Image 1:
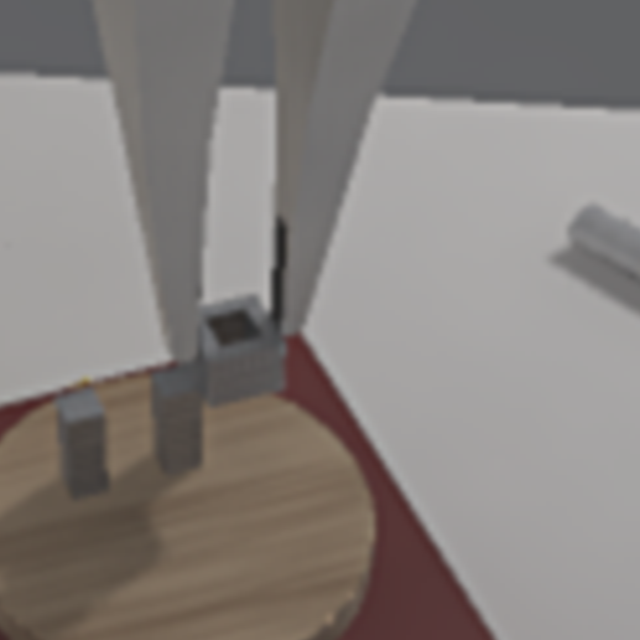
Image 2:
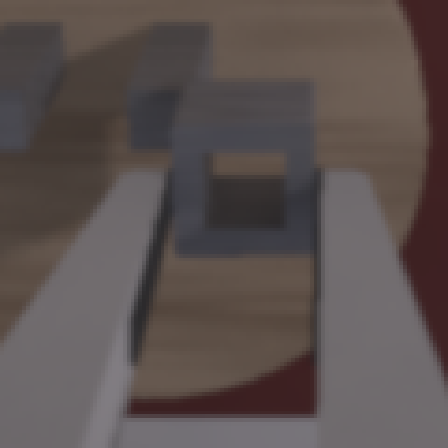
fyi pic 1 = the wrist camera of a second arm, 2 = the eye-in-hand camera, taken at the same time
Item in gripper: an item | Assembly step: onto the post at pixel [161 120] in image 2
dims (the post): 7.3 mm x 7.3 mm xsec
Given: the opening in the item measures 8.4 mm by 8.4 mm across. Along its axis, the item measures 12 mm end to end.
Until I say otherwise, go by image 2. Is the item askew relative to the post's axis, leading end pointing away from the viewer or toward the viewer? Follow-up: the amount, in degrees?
Away, 0.2 degrees

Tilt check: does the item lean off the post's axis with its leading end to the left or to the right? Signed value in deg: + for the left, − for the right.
+0.8
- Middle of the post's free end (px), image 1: (176, 380)
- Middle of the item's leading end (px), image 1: (231, 374)
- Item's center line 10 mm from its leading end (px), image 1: (232, 335)
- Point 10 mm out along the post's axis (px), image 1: (176, 341)
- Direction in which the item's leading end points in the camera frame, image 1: [0.11, 0.73, 0.67]
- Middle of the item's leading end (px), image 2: (249, 140)
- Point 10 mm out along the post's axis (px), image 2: (148, 159)
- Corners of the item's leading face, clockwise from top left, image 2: (182, 79), (315, 78), (315, 200), (185, 201)
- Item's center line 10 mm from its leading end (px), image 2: (245, 181)
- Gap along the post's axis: 0.3 mm
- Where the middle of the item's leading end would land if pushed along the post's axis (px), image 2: (250, 139)
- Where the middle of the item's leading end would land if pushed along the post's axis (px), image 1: (231, 375)
